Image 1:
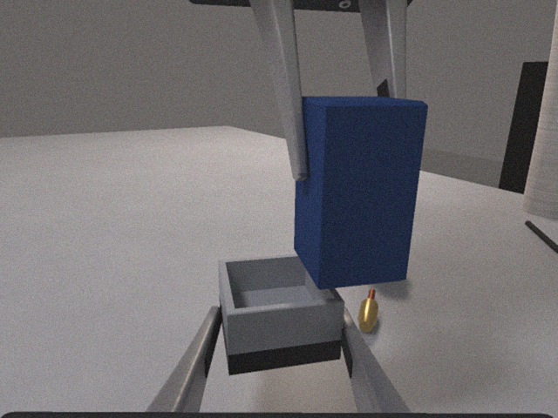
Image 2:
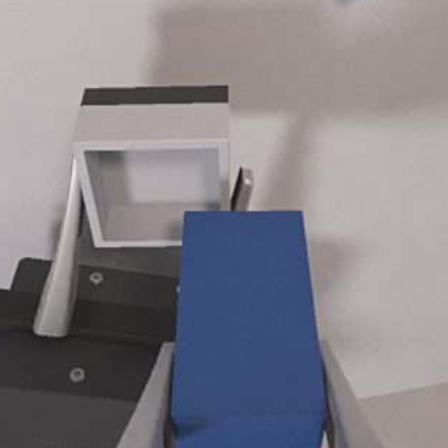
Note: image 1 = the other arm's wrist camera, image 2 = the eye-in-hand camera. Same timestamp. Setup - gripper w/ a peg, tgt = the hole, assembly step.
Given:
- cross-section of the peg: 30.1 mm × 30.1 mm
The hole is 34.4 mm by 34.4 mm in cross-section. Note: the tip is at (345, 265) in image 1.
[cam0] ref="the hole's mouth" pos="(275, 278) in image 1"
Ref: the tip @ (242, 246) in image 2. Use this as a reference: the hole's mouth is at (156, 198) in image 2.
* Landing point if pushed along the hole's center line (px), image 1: (343, 286)
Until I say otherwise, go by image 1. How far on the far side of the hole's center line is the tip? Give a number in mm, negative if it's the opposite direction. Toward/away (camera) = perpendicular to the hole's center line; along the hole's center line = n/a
-3.0
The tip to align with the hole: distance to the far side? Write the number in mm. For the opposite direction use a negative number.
3.0
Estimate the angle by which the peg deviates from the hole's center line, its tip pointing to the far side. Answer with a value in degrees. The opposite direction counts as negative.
0
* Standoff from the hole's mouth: 8.4 mm
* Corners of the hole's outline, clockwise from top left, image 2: (83, 150), (218, 148), (221, 239), (102, 241)
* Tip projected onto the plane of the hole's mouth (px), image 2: (241, 224)
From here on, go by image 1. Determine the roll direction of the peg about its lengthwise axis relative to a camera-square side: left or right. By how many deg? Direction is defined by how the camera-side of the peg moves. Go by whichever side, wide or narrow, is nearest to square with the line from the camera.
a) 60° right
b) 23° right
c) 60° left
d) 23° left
b
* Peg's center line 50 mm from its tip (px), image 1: (355, 123)
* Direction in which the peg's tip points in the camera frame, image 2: [0.01, -0.68, 0.73]
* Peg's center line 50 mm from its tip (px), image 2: (247, 421)
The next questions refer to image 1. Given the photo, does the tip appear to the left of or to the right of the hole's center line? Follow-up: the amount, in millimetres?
Right, 25.2 mm
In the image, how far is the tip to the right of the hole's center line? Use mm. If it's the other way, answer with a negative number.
25.2
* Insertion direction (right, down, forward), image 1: [-0.02, 0.95, 0.31]
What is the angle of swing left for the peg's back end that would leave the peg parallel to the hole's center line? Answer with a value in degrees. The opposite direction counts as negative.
0
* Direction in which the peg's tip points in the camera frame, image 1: [-0.01, 0.95, 0.32]
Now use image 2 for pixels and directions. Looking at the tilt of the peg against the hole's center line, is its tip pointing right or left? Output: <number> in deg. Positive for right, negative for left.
0
